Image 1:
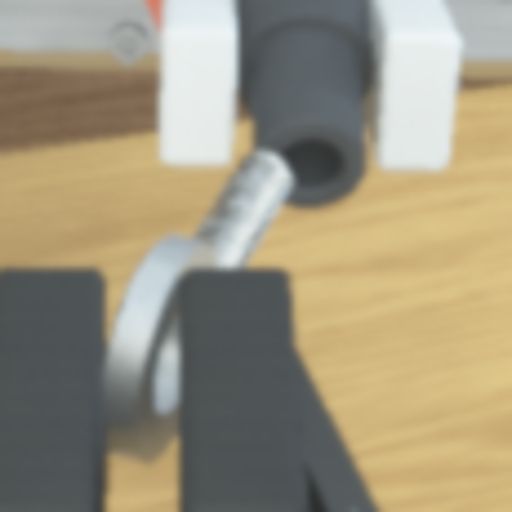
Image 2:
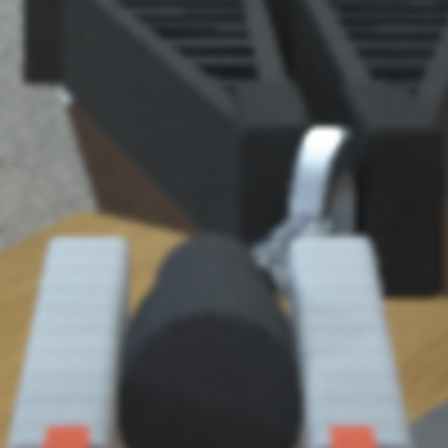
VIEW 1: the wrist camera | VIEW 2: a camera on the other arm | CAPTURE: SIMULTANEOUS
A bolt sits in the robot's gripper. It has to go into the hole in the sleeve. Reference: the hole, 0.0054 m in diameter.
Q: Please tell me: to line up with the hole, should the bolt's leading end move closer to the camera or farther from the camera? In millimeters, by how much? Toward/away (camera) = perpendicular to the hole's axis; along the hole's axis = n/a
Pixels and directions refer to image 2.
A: Closer, 0.3 mm
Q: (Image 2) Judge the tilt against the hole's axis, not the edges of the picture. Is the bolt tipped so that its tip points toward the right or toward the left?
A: Its tip points toward the left.
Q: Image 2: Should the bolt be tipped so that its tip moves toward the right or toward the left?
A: Its tip should move toward the right.
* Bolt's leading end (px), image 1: (264, 175)
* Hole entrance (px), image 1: (310, 167)
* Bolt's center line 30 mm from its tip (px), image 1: (125, 408)
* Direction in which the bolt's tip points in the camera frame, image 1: [0.38, -0.67, 0.64]
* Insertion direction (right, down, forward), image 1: [0.02, -0.74, 0.68]
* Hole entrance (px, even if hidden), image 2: (209, 290)
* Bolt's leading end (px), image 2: (254, 287)
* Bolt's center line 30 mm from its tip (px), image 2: (346, 199)
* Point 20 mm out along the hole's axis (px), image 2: (209, 225)
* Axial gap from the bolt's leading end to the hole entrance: 1.0 mm
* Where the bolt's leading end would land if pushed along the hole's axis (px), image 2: (254, 291)
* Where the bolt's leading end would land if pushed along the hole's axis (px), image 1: (264, 167)
